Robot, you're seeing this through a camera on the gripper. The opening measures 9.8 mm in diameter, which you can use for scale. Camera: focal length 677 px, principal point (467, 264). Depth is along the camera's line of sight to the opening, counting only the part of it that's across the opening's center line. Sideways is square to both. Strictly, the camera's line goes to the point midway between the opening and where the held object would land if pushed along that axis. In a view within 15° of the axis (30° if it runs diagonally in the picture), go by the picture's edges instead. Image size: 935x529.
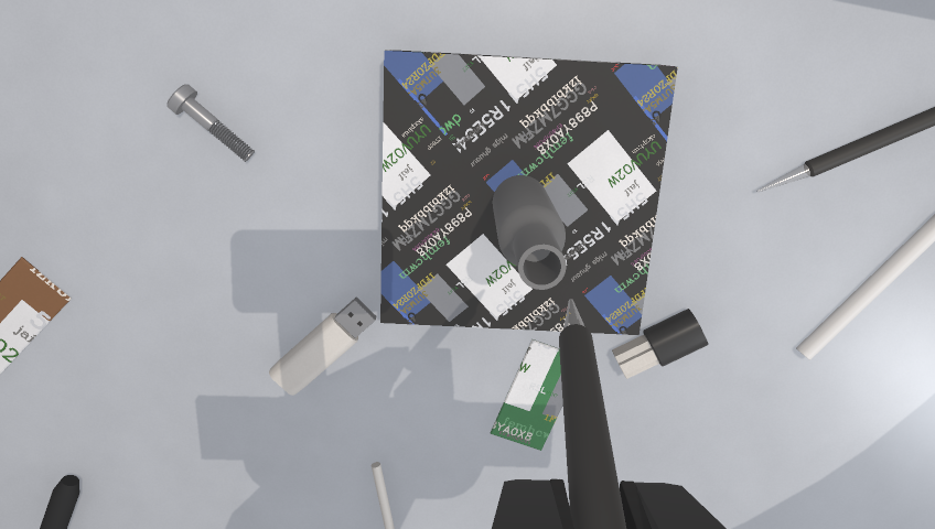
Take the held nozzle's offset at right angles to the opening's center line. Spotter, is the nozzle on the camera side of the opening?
No

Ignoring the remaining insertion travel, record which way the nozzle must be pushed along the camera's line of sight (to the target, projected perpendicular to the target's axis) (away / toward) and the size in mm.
Toward, 1.6 mm

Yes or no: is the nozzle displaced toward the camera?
No

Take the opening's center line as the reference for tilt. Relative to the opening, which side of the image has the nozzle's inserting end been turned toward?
Right

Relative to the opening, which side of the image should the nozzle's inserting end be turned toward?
Left

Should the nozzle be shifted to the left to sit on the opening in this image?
Yes
